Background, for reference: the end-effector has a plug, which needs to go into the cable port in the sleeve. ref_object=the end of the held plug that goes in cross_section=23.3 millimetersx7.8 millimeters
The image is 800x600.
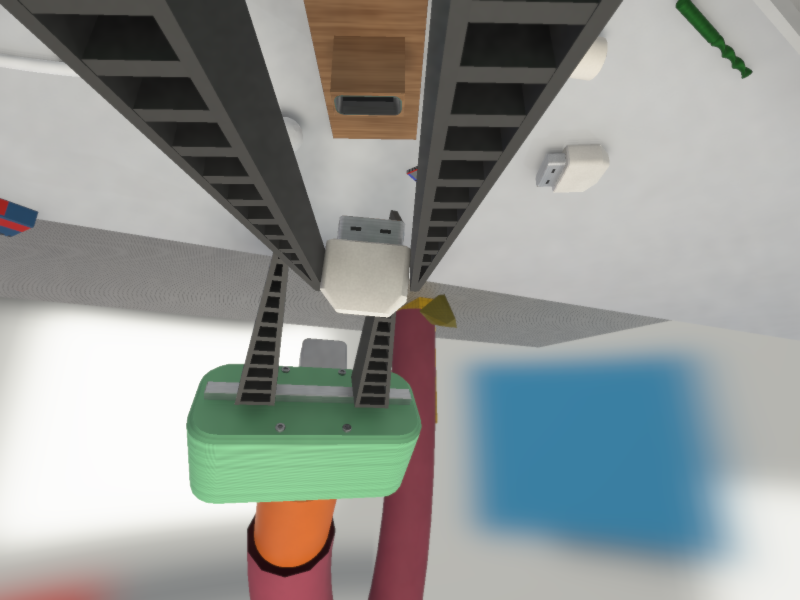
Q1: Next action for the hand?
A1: Swing the plug's rear end 4.7° right and 5.5° toward the camera, pivoting on its leading end. Move the plug 3 mm left and 7 mm toward the camera. Then slide it straight in.

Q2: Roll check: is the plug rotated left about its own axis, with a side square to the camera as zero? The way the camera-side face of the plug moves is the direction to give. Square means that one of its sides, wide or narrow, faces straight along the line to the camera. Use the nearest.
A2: Yes

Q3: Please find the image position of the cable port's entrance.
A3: [368, 105]

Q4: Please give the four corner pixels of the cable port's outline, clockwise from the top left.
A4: [334, 96], [400, 97], [400, 114], [337, 113]

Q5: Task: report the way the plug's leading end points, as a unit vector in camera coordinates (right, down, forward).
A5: [0.09, -0.98, 0.20]

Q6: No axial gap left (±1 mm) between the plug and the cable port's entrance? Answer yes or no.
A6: No

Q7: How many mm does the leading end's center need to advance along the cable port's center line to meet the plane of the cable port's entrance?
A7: 44 mm

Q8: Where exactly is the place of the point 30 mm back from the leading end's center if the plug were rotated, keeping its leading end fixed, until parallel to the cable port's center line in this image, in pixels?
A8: [370, 303]

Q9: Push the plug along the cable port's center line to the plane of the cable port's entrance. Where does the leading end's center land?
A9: [375, 120]

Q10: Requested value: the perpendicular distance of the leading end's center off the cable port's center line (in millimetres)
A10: 8 mm
